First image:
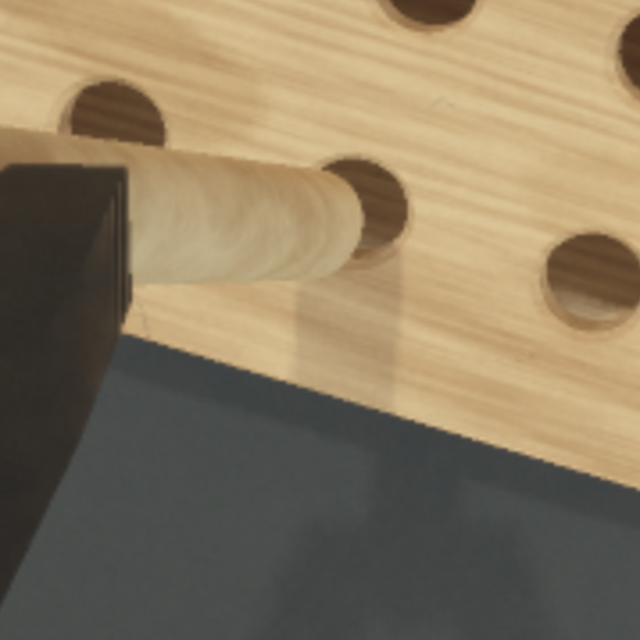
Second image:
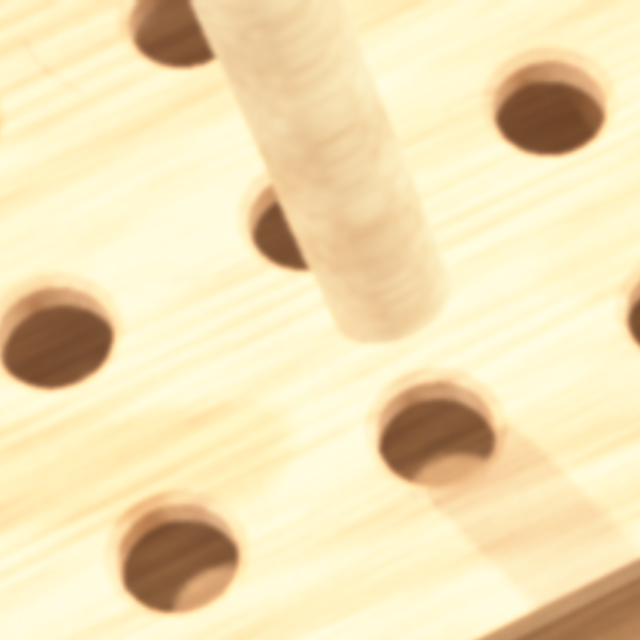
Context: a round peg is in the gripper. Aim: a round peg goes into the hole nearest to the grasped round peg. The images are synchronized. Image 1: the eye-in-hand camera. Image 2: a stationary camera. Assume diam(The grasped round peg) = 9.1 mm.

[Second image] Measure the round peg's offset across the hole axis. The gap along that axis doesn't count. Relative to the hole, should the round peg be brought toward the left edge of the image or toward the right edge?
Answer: It should be brought toward the right edge.

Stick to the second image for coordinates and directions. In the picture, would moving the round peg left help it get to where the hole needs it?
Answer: No

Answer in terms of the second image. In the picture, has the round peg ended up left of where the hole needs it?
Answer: Yes

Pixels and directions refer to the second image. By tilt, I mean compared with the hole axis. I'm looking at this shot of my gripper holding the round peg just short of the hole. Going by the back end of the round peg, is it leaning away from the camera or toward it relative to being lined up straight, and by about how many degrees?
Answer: Away from the camera, 17°

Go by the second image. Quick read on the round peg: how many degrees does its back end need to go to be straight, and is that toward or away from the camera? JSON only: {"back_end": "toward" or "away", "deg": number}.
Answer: {"back_end": "toward", "deg": 17}

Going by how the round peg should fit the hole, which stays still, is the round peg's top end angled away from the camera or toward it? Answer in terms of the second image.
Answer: The top end is angled 17 degrees away from the camera.

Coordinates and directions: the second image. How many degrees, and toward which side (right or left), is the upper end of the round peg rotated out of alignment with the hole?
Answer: 13° to the left

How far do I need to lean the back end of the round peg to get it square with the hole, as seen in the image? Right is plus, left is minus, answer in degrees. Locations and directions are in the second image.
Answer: 13°

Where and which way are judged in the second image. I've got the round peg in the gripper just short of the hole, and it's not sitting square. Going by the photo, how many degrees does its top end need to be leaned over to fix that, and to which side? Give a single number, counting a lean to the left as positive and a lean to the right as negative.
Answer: -13°

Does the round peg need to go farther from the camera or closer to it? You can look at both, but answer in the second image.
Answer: Closer to the camera, by 3 mm.

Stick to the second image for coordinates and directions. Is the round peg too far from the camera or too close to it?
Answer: Too far from the camera, by 3 mm.

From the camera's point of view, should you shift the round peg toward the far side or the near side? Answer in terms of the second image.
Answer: The near side
